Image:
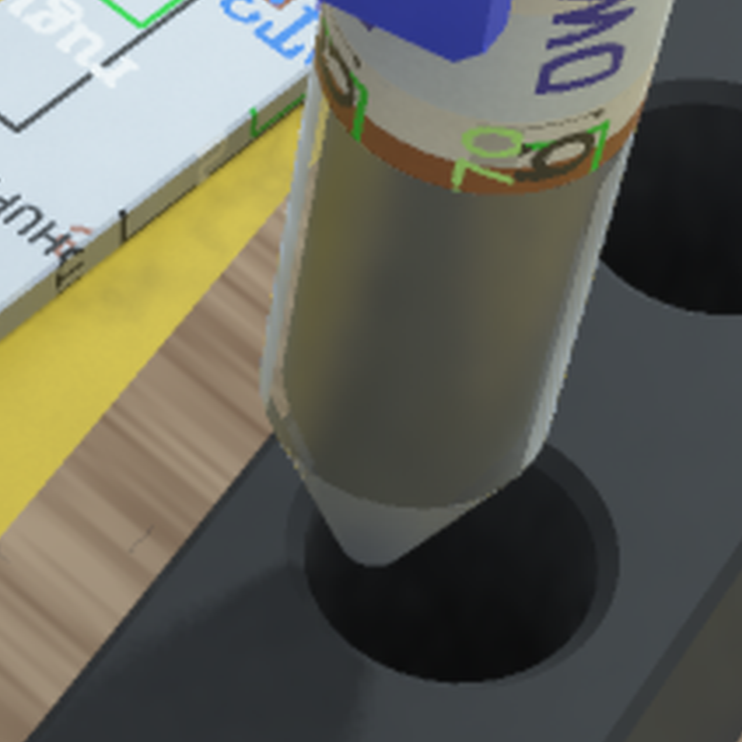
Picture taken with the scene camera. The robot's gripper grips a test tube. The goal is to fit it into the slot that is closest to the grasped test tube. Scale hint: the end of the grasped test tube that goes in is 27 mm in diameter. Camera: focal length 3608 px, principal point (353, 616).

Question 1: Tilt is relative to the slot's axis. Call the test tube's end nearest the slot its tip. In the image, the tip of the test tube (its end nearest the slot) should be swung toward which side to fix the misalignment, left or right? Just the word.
right
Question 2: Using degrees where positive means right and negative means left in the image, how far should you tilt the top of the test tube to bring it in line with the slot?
-2°
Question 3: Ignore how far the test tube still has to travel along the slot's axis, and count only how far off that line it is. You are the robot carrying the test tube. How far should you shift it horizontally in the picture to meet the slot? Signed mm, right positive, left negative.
+7.8 mm
